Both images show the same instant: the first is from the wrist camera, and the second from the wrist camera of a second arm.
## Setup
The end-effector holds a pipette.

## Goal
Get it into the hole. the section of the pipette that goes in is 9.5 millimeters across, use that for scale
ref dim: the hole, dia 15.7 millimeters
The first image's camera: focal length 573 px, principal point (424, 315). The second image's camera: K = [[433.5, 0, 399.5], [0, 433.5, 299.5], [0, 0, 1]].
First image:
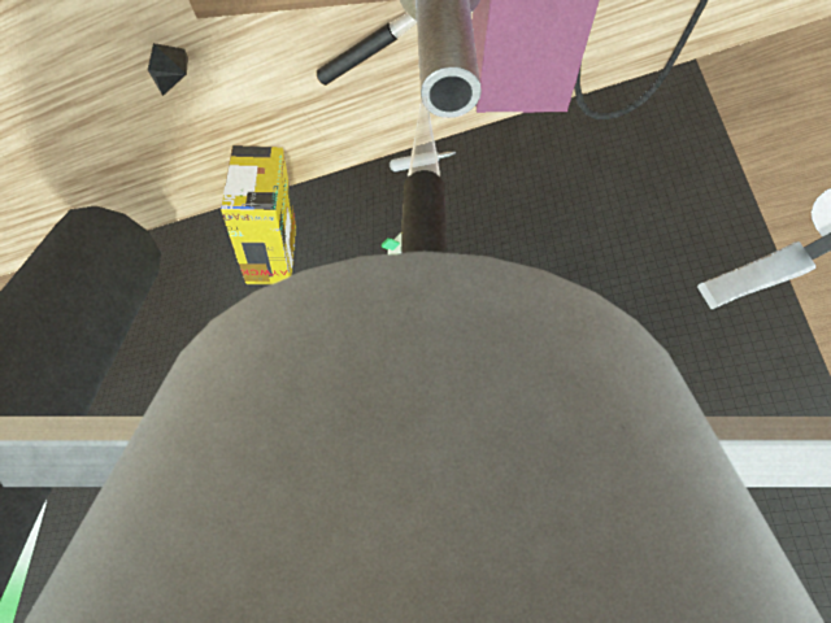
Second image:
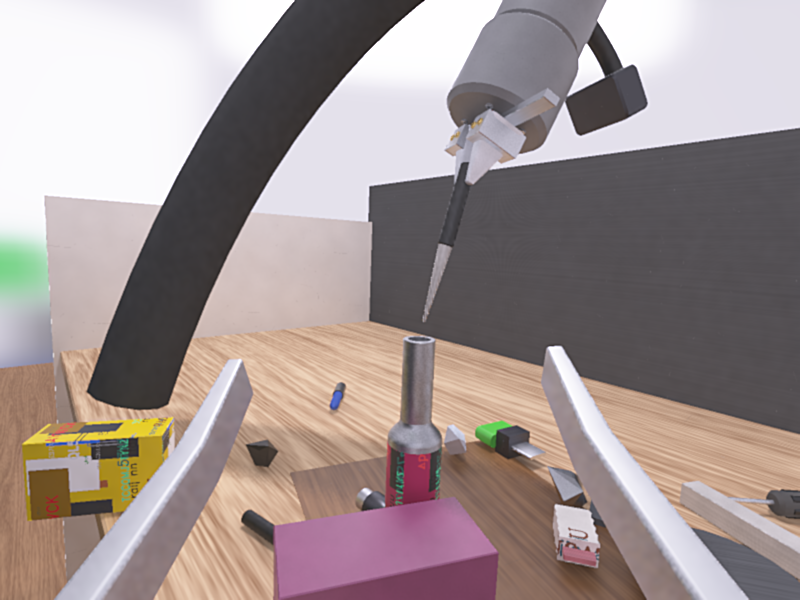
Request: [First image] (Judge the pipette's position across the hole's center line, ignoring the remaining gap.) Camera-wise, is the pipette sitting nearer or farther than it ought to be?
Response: nearer
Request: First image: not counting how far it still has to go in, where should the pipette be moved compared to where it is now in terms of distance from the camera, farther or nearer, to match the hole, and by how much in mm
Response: farther, 7.5 mm
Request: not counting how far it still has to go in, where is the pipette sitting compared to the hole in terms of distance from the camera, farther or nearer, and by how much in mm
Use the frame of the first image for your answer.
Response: nearer, 7.5 mm
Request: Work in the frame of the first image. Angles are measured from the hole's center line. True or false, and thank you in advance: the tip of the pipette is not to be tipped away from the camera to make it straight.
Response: True
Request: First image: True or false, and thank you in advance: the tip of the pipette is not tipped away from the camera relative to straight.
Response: False
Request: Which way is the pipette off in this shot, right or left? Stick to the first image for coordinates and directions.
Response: It's off to the left.
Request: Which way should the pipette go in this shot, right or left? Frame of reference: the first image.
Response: It should go right.
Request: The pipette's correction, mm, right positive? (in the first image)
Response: 9.3 mm
